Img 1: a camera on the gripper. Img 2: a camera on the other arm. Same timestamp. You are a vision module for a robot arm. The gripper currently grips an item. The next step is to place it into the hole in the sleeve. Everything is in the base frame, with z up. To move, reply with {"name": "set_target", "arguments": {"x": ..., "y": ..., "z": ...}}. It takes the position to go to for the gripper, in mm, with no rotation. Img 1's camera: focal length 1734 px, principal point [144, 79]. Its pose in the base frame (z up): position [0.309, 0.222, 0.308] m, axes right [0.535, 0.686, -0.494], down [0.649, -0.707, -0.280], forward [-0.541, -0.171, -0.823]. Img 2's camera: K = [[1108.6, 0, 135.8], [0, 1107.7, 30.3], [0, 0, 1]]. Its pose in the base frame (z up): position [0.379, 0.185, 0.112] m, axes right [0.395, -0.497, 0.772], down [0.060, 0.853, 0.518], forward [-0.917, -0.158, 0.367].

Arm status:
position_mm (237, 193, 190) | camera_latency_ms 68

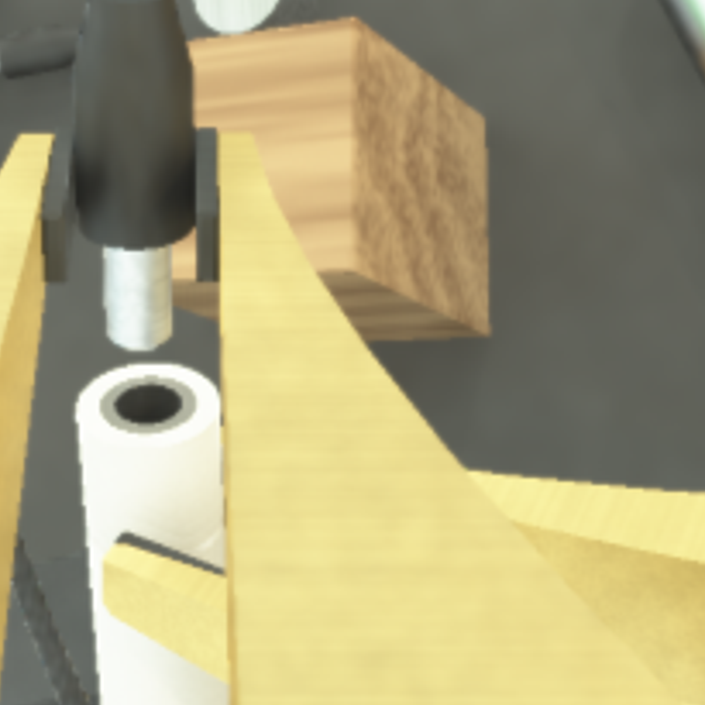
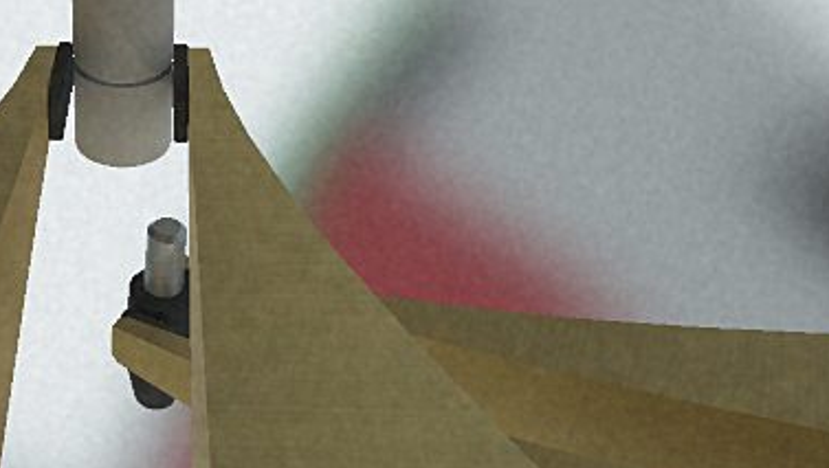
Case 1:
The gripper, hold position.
{"name": "set_target", "arguments": {"x": 237, "y": 193, "z": 190}}
